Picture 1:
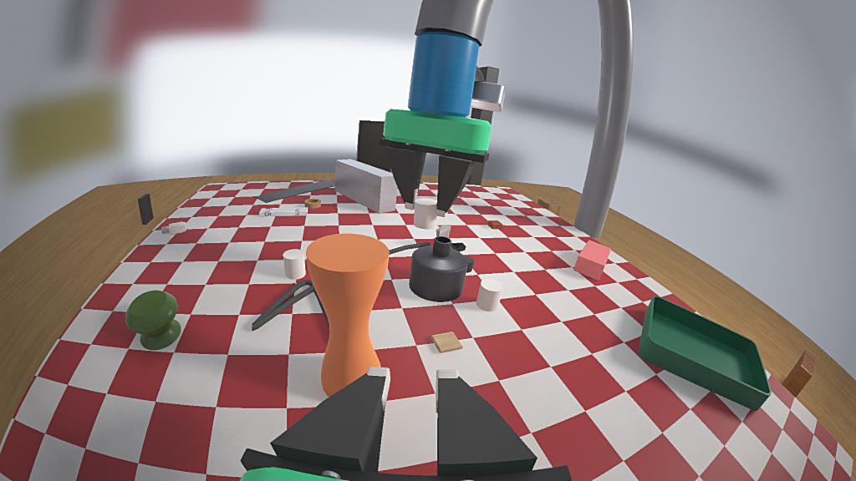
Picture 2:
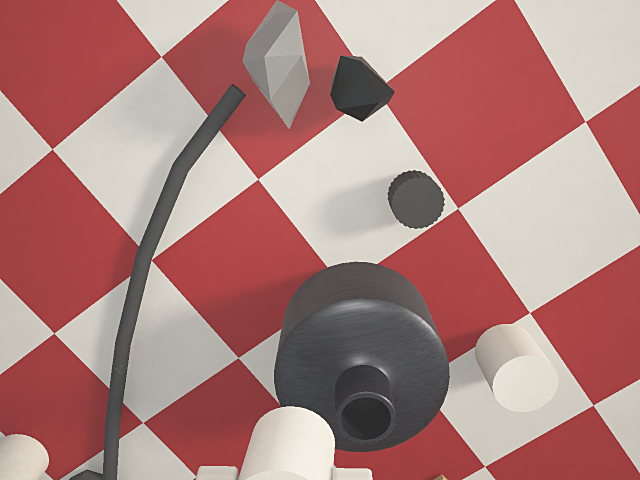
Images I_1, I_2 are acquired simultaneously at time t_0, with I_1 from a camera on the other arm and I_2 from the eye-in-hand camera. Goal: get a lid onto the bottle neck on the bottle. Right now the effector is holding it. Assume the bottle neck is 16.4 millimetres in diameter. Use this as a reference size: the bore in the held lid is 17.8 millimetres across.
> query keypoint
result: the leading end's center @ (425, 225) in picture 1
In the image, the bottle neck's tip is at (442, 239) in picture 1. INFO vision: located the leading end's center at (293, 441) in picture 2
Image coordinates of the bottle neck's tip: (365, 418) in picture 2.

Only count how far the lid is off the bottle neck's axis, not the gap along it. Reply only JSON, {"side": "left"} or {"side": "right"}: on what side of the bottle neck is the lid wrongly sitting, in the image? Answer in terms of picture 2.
{"side": "left"}
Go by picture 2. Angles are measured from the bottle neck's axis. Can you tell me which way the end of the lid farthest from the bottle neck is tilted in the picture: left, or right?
Left
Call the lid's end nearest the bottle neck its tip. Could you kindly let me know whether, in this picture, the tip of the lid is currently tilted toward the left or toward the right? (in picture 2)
The tip is tilted toward the right.
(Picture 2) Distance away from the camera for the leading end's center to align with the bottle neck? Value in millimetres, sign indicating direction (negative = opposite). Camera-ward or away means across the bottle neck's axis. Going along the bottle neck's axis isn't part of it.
0.4
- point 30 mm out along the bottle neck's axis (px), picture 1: (447, 208)
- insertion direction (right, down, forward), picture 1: [-0.12, 0.90, 0.42]
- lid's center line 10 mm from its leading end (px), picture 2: (288, 469)
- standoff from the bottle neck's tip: 9.7 mm
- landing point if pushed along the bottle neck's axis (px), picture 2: (295, 417)
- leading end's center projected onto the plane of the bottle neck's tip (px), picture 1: (423, 234)
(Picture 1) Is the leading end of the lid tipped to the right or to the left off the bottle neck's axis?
right
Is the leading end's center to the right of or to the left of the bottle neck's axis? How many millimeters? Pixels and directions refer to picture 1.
18.0 mm left
